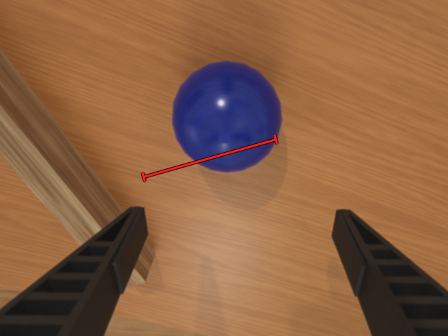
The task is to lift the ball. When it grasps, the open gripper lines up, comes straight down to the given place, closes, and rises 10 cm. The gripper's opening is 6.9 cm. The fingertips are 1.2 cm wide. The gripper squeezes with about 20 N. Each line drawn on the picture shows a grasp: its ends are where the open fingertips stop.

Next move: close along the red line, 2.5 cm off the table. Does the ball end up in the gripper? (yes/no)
no
